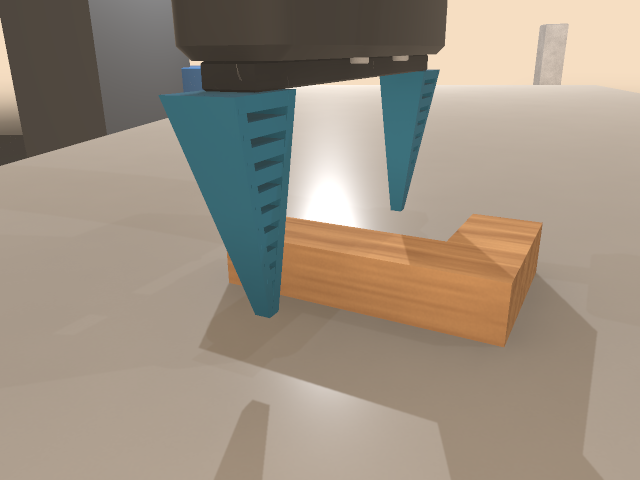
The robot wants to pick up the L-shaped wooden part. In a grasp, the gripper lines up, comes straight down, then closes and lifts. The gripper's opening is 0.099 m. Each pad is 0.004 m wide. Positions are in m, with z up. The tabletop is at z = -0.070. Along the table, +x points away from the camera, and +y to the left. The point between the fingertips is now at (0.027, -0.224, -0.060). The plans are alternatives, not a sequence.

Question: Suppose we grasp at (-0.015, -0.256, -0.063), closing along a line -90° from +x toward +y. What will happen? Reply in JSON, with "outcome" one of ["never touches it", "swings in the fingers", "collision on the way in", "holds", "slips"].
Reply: {"outcome": "slips"}

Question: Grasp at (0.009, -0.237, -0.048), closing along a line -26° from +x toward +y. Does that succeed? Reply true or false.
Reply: false

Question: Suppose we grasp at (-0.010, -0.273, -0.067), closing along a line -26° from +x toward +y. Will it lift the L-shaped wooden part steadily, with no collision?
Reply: No

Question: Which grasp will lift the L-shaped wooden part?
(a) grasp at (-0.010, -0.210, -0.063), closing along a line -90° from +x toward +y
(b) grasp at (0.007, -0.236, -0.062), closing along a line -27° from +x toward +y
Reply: (b)

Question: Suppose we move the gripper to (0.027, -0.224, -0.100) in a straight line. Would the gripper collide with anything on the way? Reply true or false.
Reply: true

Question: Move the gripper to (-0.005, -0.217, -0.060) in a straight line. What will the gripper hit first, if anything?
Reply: Nothing

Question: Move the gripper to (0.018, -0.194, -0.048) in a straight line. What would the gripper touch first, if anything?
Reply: Nothing
